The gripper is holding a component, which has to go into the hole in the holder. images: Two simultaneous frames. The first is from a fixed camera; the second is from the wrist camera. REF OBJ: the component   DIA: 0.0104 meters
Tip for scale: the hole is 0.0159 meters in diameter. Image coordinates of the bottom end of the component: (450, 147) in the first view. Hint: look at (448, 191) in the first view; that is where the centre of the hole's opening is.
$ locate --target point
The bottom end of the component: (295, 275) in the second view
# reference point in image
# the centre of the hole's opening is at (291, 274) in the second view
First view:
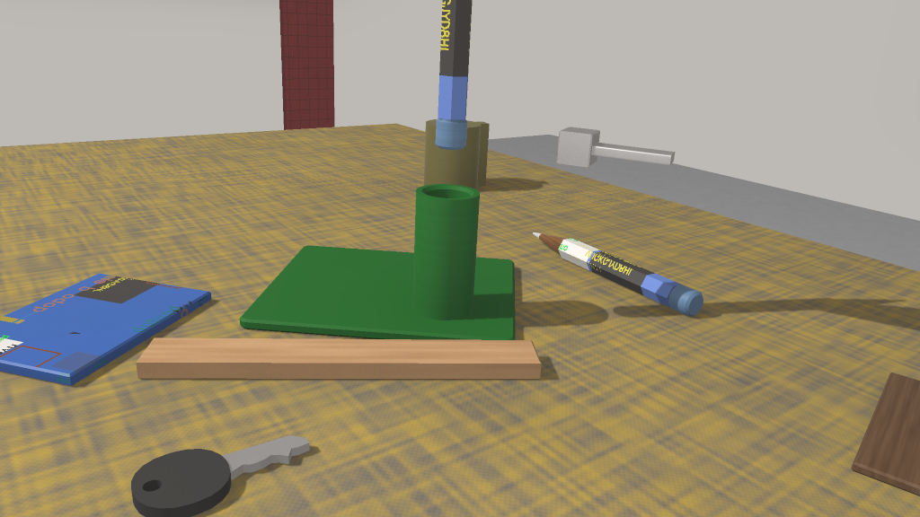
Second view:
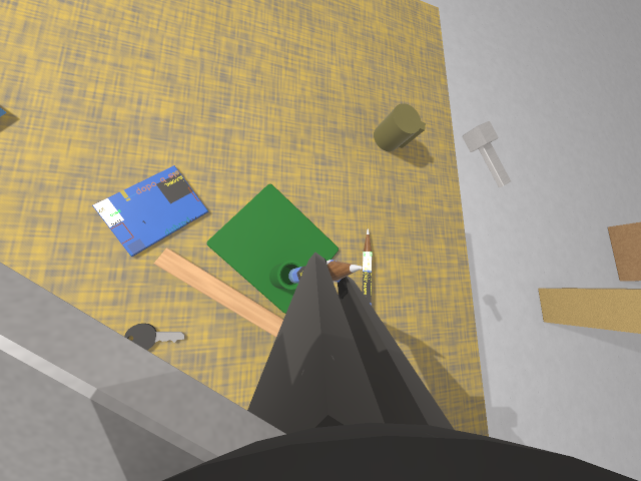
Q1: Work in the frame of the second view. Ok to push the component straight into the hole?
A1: Yes. It's lined up and straight, so slide it straight in.
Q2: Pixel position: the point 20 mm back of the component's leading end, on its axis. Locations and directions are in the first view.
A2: (453, 86)
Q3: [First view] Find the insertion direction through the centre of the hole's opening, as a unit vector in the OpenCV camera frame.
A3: [-0.05, 0.94, 0.33]
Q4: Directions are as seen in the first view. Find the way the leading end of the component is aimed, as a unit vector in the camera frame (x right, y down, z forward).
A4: [-0.05, 0.94, 0.33]
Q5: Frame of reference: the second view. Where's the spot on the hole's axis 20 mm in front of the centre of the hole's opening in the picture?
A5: (298, 273)
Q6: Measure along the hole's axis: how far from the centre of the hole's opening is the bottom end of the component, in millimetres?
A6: 15.7 mm
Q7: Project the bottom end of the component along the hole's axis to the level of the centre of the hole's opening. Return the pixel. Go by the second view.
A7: (290, 276)
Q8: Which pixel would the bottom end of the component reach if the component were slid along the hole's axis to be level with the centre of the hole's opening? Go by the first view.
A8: (448, 192)
